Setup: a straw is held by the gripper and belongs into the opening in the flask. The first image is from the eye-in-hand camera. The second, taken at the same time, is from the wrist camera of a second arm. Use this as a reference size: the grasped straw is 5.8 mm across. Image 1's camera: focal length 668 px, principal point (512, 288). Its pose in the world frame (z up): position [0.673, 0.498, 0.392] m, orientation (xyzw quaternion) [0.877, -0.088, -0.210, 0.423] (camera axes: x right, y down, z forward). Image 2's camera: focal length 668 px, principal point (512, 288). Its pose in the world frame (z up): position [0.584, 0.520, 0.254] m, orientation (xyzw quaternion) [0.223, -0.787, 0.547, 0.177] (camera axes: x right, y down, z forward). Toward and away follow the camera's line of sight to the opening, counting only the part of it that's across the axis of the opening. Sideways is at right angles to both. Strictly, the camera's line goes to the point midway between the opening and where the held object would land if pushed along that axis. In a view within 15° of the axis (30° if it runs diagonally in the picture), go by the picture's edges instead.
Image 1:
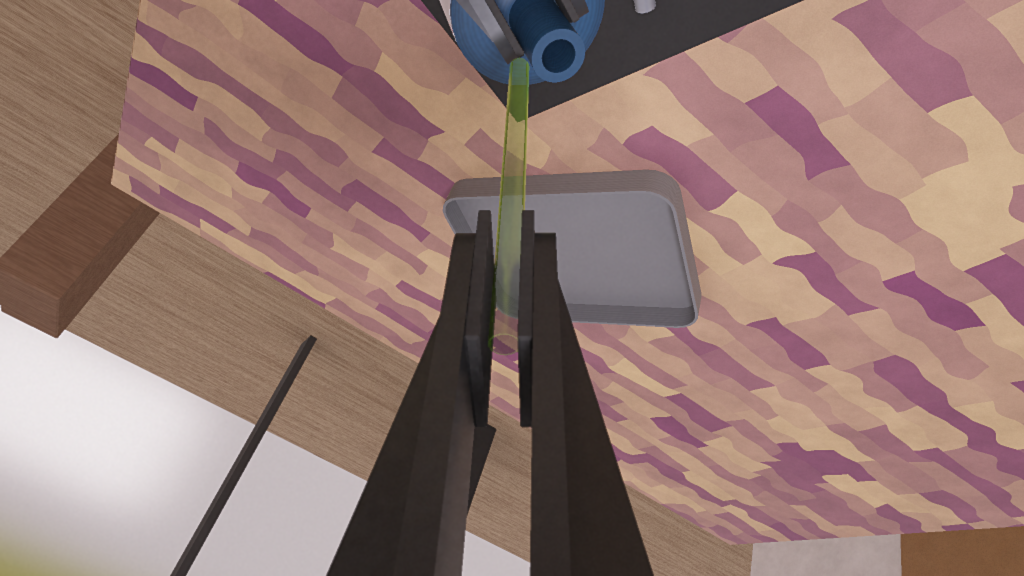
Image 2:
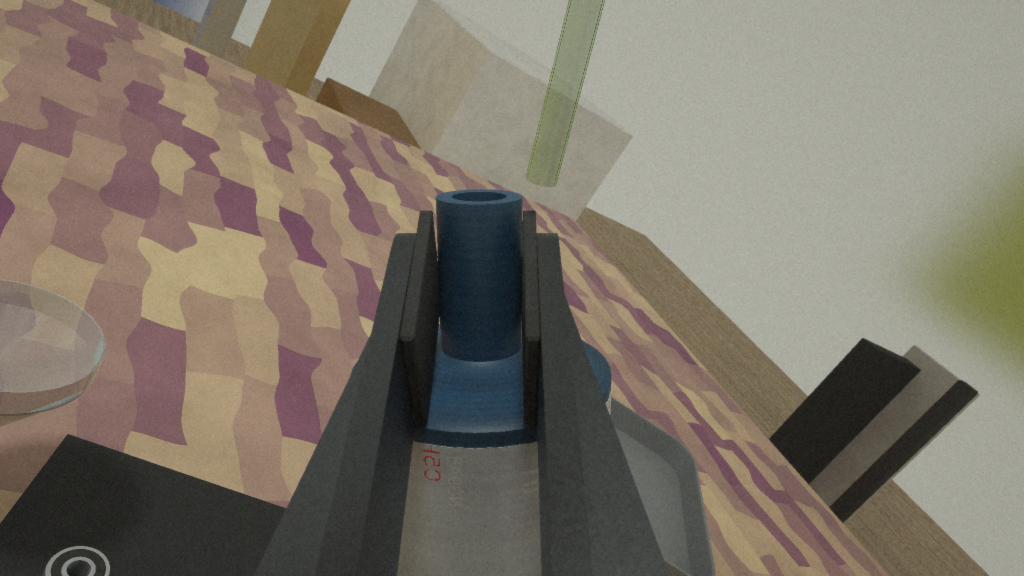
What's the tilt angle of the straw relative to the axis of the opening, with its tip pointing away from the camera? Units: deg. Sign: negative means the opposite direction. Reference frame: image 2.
8
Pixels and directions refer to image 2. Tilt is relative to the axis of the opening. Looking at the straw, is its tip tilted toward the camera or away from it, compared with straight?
away
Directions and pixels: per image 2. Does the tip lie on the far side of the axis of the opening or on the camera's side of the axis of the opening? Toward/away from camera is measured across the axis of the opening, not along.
Camera's side
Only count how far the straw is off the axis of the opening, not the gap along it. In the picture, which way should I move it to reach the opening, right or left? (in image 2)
left
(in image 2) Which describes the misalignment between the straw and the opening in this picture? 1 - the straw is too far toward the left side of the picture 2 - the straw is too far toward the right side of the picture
2
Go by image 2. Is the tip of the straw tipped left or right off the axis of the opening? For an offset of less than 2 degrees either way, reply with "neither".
Left
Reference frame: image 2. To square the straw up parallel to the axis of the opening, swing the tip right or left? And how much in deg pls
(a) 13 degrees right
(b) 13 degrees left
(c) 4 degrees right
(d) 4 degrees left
a
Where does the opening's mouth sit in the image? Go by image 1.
(558, 56)
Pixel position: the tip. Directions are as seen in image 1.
(519, 67)
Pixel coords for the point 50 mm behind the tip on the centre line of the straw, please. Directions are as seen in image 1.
(514, 159)
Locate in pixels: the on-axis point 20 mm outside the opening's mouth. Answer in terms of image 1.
(578, 86)
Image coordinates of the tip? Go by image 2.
(540, 181)
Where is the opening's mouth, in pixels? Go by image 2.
(479, 196)
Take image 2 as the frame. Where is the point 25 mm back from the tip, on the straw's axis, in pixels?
(577, 39)
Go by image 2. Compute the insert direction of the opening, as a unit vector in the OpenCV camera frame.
[0.00, 0.95, 0.31]
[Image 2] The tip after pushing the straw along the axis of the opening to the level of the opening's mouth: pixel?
(540, 202)
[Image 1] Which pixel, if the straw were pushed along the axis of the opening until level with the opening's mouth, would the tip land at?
(516, 61)
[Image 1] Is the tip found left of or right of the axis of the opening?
Left
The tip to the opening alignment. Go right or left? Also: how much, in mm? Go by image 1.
Right, 11.5 mm
